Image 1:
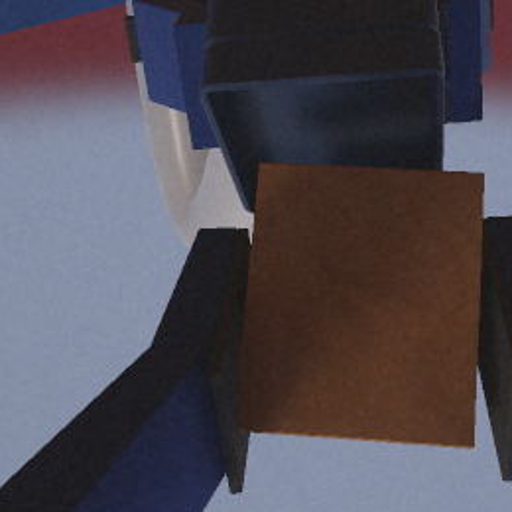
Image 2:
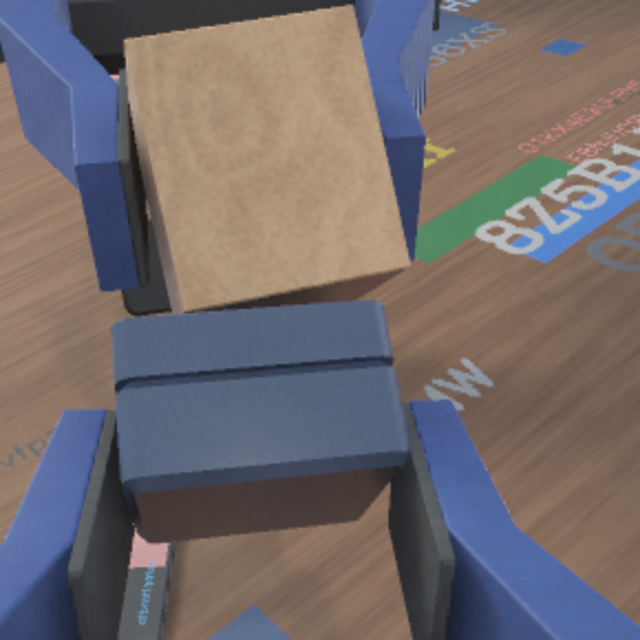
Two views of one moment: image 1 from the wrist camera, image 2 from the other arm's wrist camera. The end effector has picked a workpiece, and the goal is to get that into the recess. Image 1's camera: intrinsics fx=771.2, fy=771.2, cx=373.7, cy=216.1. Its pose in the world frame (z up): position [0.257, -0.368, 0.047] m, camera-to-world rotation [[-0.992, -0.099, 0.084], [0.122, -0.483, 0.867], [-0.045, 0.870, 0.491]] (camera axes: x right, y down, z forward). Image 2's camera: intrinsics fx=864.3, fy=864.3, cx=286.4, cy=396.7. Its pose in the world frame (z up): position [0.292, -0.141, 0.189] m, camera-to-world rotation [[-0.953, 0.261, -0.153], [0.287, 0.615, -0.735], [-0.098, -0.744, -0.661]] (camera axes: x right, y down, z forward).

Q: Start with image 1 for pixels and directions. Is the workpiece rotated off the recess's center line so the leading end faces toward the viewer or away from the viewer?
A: toward
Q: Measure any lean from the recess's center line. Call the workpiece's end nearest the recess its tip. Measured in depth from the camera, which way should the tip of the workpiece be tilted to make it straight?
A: Away from the camera
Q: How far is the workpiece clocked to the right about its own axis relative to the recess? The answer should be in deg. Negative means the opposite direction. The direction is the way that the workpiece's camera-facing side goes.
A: 0.1
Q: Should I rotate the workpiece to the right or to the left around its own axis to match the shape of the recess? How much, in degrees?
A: 0.1° left
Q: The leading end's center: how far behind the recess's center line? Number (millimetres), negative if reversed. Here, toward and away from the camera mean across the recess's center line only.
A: 1
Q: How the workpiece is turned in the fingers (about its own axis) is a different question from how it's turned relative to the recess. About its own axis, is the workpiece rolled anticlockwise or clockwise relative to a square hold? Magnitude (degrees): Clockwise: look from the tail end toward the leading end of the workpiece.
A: 4.1° anticlockwise
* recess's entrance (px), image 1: (333, 152)
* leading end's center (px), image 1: (377, 193)
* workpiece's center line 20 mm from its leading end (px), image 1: (369, 312)
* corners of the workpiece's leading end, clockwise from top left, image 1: (259, 161), (484, 172), (471, 219), (296, 210)
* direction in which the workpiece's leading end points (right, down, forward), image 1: [0.07, -0.98, 0.21]
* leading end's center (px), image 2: (282, 305)
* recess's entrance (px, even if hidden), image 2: (243, 361)
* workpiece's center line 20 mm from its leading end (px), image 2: (255, 184)
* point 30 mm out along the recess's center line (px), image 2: (223, 198)
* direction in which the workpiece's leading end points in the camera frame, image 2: [0.22, 0.98, 0.00]
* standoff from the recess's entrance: 9 mm
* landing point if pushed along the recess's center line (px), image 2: (289, 354)
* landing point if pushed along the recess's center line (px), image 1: (375, 152)
